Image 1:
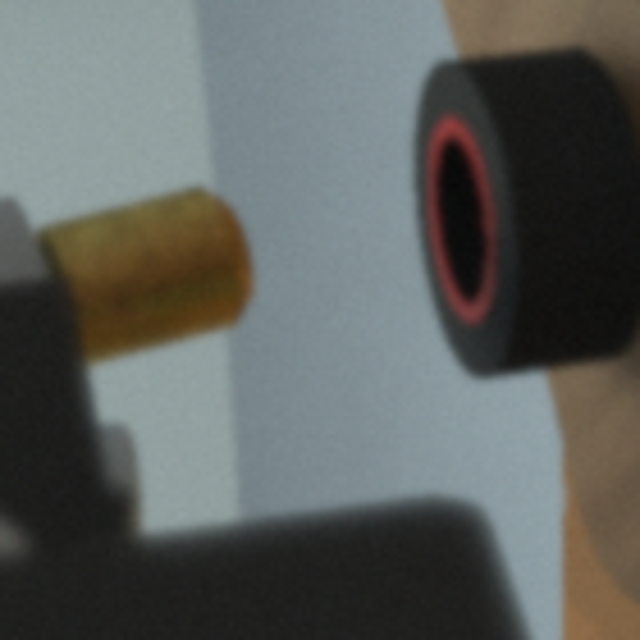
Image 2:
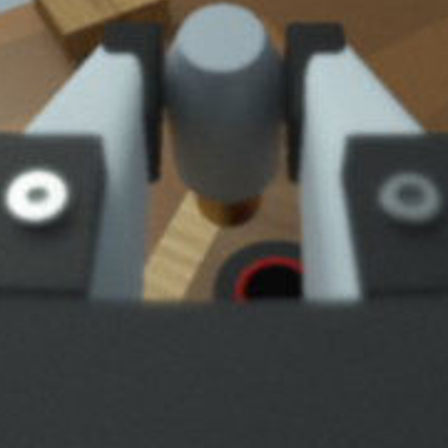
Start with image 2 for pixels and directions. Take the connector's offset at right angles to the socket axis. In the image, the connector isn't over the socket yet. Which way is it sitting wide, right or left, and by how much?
Left, 7.8 mm
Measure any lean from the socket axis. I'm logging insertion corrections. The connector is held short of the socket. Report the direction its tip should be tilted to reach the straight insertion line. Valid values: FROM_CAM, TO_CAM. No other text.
TO_CAM
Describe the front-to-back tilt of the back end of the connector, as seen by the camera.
Leaning toward the camera
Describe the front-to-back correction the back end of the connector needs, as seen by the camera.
Leaning away from the camera
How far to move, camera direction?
7.4 mm toward the camera.
